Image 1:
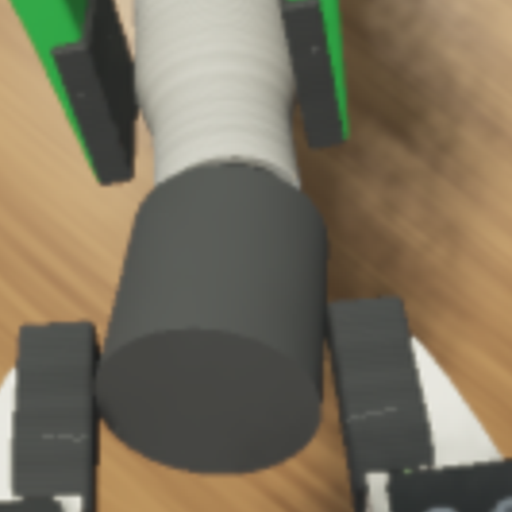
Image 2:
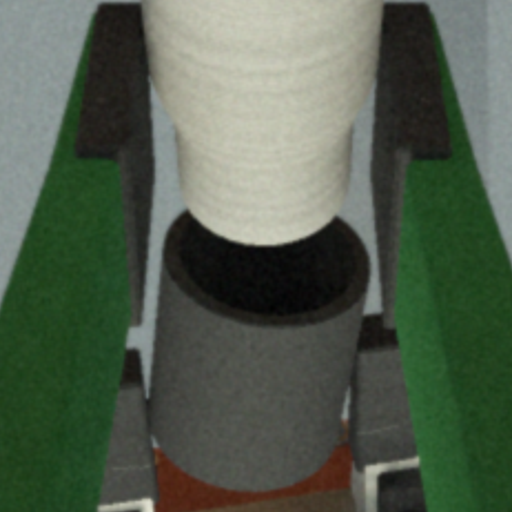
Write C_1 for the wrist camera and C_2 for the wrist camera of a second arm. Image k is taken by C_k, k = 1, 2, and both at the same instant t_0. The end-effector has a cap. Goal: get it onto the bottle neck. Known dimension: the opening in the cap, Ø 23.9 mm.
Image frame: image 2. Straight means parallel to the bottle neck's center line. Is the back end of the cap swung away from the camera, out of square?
No
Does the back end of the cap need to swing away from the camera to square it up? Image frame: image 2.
Yes
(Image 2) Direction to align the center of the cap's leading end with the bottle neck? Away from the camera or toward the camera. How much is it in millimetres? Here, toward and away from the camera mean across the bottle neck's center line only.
4.6 mm away
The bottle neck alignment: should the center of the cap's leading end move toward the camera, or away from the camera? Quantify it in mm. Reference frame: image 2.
4.6 mm away
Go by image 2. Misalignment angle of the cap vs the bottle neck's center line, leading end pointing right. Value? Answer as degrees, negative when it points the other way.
7
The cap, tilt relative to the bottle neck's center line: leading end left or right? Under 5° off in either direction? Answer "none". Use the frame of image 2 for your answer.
right
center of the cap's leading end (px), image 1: (230,241)
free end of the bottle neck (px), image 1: (228,201)
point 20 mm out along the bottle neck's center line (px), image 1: (239,314)
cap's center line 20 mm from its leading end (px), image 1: (215,344)
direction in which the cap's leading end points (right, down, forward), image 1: [0.11, -0.60, 0.79]
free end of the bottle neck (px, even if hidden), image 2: (264,176)
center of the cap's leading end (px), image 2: (267,253)
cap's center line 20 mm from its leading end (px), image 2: (251,362)
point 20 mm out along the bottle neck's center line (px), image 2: (265,266)
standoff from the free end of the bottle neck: 10.5 mm
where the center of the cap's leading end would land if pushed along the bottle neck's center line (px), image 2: (266,205)
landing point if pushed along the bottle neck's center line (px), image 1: (224,182)
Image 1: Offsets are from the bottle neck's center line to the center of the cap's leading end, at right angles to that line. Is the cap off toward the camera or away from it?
toward
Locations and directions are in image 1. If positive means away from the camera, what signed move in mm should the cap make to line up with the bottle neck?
+4.6 mm
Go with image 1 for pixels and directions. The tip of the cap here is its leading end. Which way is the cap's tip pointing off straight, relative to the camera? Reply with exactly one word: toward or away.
away
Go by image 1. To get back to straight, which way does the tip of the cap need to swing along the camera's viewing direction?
Toward the camera
